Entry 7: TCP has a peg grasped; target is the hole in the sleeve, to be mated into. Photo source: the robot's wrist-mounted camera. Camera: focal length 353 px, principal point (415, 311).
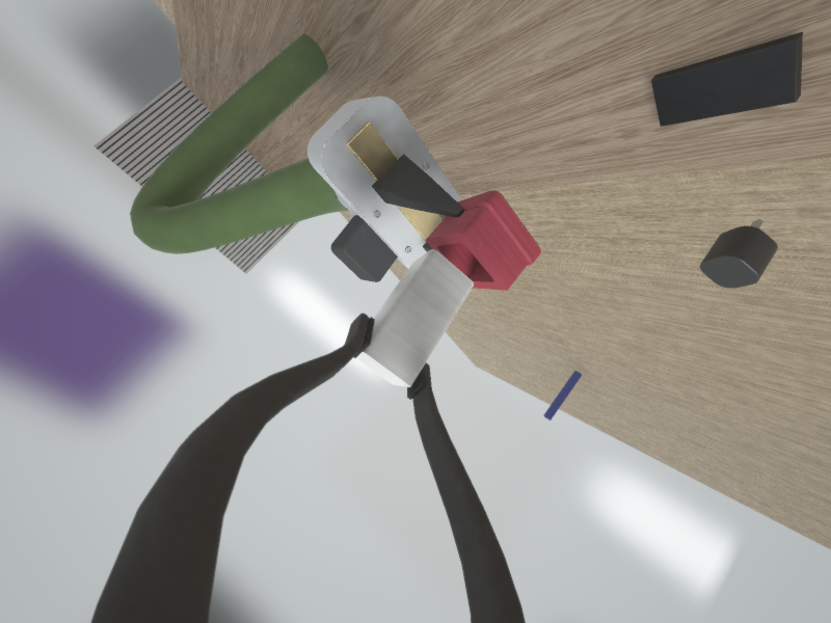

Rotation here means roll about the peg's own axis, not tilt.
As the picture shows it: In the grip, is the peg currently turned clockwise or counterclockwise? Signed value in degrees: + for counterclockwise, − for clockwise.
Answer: 5
